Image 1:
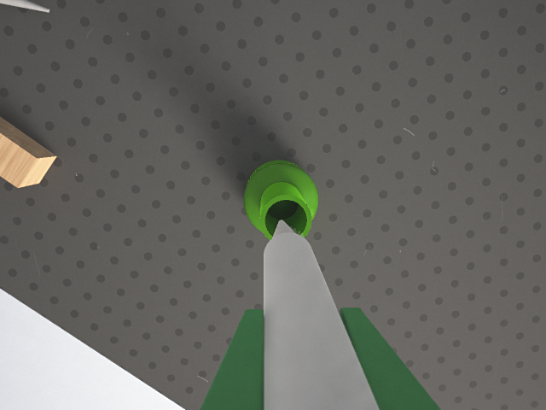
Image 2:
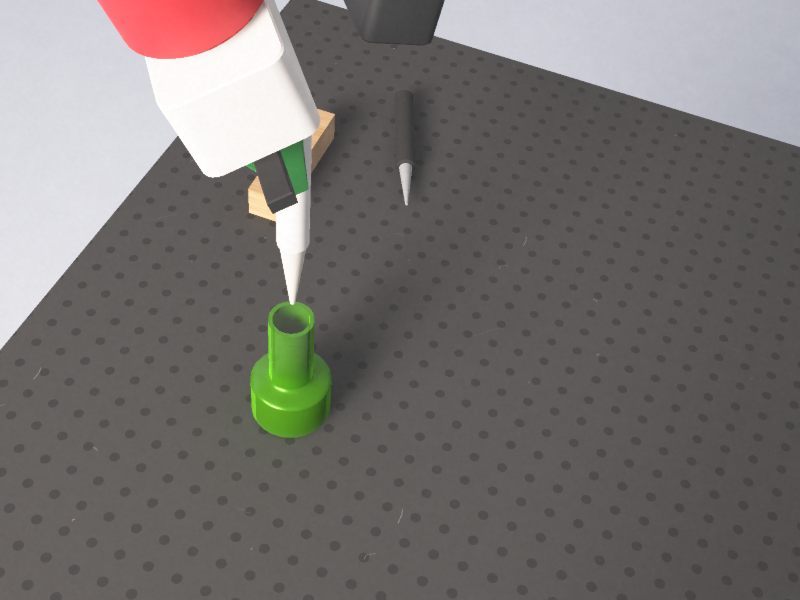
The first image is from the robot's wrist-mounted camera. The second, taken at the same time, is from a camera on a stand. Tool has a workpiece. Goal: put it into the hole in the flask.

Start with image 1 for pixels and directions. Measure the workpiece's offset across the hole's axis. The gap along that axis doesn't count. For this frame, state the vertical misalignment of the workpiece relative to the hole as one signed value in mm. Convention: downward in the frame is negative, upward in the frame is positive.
+1.1 mm
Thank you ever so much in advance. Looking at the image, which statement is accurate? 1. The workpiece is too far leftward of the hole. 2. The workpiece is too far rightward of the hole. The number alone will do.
1
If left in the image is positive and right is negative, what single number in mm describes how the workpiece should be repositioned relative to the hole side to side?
-2.3 mm
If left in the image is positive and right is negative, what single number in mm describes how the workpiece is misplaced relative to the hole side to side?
+2.3 mm
